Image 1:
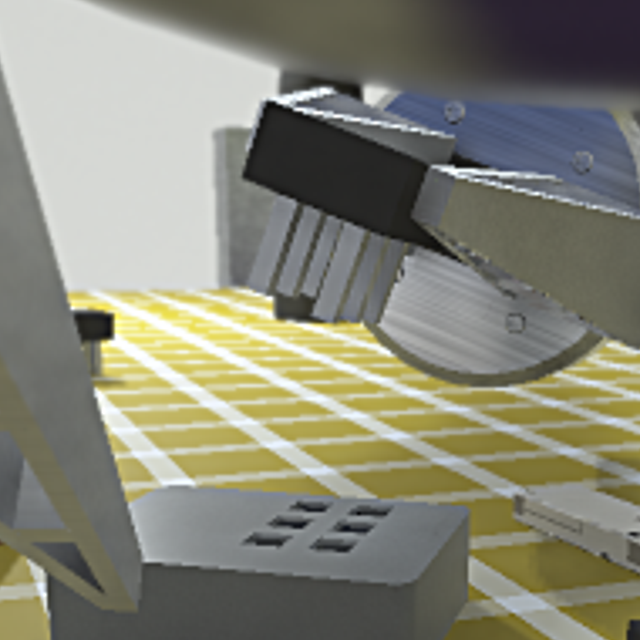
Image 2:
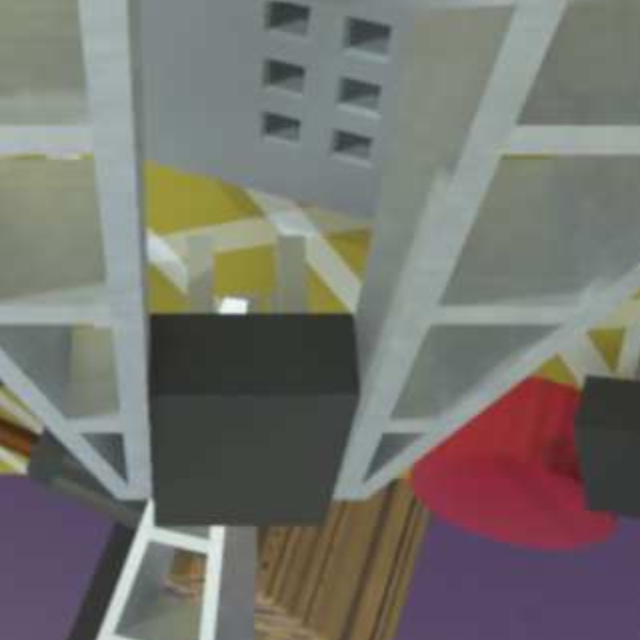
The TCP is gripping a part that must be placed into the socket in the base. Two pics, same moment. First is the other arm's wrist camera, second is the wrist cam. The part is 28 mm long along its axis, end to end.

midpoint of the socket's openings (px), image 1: [321, 524]
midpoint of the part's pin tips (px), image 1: [316, 306]
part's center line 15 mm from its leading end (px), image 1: [347, 221]
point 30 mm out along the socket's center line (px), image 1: [319, 358]
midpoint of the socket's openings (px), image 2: [321, 88]
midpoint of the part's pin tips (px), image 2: [240, 297]
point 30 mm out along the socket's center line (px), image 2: [260, 243]
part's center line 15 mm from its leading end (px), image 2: [243, 386]
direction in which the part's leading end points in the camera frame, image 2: [0.00, -0.88, 0.47]
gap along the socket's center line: 39 mm
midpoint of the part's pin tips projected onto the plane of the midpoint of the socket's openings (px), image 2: [320, 93]
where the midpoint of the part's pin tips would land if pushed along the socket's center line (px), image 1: [318, 526]
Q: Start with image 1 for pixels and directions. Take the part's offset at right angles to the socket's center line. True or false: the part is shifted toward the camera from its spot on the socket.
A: True
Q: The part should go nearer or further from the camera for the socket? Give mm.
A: Further, 1 mm.
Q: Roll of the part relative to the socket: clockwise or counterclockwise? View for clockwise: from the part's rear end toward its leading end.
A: clockwise
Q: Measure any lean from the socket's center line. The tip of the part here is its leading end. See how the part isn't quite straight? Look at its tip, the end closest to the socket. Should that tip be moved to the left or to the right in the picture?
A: Right
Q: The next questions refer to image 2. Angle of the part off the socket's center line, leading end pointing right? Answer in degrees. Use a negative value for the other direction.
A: -19
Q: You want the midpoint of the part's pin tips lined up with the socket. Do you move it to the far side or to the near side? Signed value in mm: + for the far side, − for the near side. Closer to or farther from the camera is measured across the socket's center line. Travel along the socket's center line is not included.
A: -1
